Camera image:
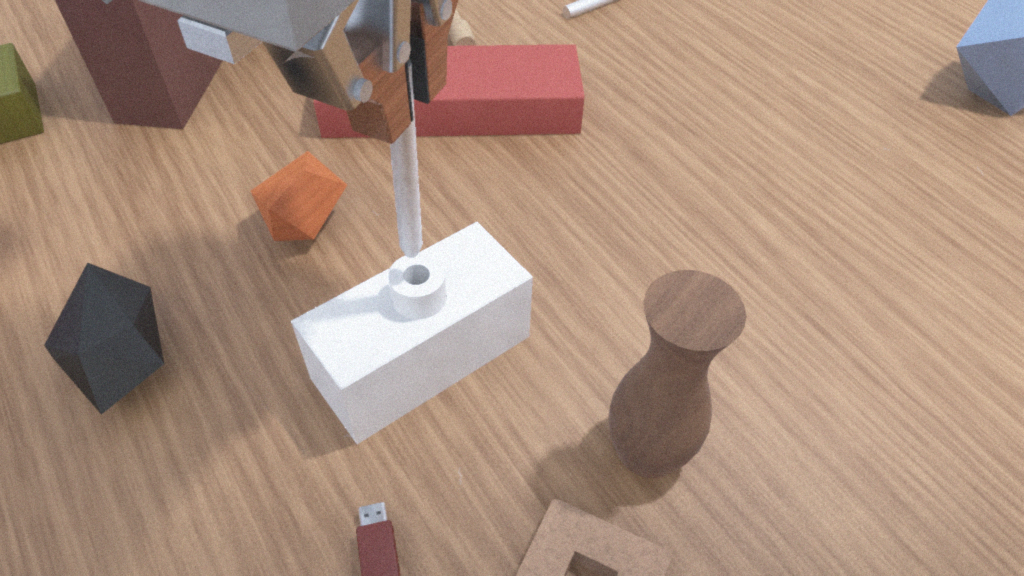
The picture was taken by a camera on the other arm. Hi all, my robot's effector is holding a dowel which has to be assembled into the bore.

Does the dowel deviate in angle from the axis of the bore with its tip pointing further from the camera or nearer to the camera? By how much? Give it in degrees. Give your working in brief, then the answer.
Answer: If it were straight, the dowel would be seen about 42° from end-on
It's seen about 43° from end-on
Its top leans 43 - 42 = 1° further from the camera, so its tip points nearer to the camera
So: 1° nearer
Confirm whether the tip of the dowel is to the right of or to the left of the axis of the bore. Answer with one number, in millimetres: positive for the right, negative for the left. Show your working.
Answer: Tip at (411,253), bore at (416,274)
Gap along the axis ≈ 9.6 mm
Pushed straight in, it lands at (414,273)
Its miss has a component of 2.3 px to the left
Scale that way ≈ 3.27 px/mm
Offset = 2.3 / 3.27 = 0.7 mm
So: -0.7
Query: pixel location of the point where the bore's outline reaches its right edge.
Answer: (430,272)
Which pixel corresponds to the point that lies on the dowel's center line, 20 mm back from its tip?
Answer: (407,204)
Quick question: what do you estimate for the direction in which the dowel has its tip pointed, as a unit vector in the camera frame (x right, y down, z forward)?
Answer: [-0.05, 0.64, 0.76]
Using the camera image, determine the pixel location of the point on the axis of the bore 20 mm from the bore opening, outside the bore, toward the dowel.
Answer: (411,230)
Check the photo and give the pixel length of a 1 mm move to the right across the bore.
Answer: 3.3
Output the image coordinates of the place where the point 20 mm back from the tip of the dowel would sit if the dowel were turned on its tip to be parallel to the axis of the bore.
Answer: (405,205)
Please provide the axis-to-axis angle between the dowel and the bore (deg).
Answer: 2
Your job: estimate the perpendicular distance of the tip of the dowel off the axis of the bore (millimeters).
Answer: 0.8
